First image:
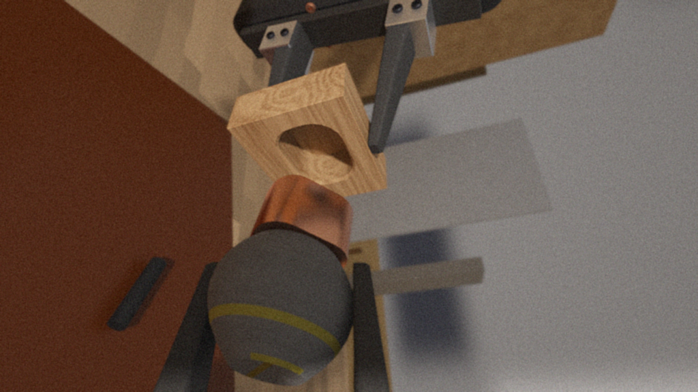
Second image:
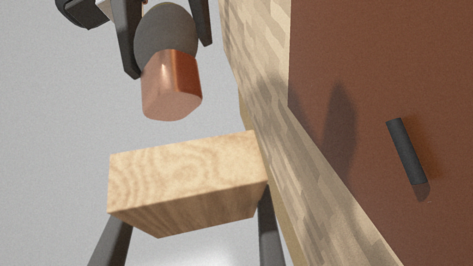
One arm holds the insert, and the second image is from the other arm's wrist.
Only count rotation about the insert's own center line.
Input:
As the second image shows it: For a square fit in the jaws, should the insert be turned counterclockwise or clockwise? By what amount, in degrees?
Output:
Clockwise, 32 degrees
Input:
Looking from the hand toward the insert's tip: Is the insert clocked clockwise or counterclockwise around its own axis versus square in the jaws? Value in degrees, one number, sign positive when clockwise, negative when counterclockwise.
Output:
+32
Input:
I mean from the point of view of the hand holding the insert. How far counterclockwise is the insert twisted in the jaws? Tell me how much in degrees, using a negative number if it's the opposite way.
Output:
-32
